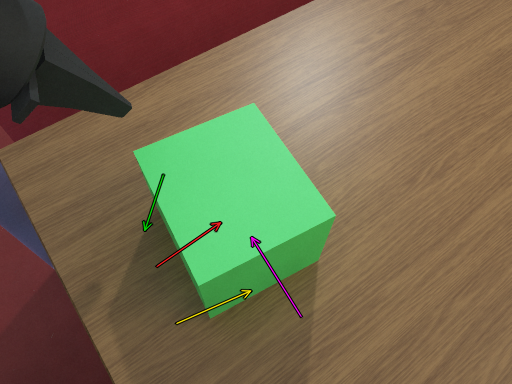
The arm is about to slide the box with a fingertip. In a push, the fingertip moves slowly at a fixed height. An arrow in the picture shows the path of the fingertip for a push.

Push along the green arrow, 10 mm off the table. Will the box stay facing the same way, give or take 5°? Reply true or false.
false
